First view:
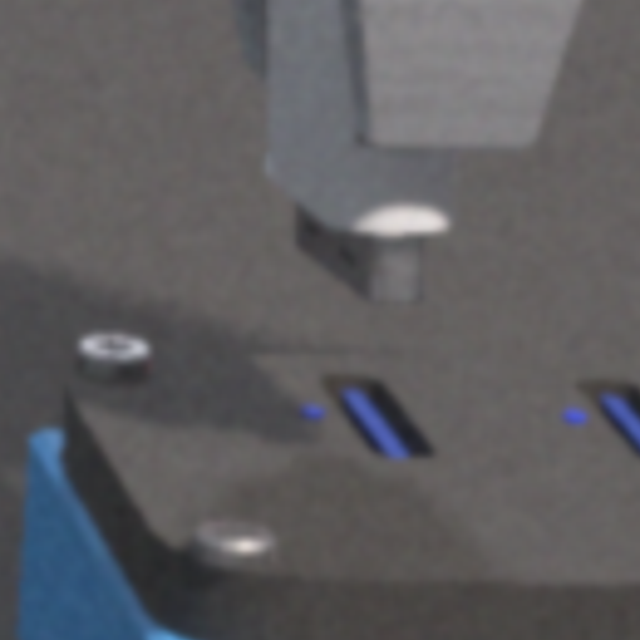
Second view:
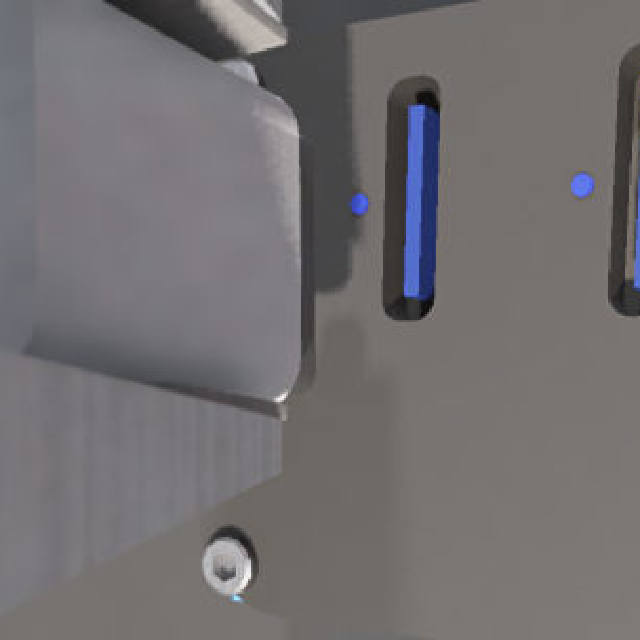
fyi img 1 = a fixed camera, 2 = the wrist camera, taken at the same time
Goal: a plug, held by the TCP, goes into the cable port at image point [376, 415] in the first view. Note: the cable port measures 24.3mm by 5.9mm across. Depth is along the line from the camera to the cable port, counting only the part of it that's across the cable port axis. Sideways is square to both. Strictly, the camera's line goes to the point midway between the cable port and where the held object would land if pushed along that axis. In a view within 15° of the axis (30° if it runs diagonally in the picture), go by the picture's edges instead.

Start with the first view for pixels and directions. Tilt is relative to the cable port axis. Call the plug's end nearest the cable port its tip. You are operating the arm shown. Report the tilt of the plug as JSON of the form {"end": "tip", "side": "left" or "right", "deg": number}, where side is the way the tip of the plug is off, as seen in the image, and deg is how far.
{"end": "tip", "side": "right", "deg": 3}

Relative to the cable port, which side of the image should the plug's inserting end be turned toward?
Left

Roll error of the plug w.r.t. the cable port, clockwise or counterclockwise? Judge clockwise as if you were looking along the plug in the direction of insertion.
Counterclockwise

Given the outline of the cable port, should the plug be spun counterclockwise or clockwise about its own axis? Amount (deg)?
Clockwise, 4°

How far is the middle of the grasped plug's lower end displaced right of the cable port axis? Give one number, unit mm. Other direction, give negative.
-2.4

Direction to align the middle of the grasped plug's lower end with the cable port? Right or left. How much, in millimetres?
Right, 2.4 mm

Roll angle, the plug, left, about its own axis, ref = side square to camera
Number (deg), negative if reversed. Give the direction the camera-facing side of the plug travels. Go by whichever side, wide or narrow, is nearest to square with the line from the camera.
-17

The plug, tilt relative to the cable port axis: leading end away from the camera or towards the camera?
Towards

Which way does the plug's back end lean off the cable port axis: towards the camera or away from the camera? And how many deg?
Away, 2°

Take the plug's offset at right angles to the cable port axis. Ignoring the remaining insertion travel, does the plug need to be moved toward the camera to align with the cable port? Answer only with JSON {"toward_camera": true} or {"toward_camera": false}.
{"toward_camera": false}

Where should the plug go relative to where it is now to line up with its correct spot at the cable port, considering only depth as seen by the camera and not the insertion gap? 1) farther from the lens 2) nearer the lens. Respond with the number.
1
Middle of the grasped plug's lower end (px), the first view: (358, 272)
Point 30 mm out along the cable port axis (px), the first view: (399, 84)
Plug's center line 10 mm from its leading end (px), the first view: (359, 159)
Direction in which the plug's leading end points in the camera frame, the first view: [0.01, 0.99, 0.12]
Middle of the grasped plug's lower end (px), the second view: (291, 267)
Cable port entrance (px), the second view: (410, 200)
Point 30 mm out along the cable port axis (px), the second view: (245, 129)
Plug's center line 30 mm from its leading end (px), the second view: (43, 190)
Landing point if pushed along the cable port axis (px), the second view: (368, 285)
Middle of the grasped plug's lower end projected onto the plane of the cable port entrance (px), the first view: (346, 443)
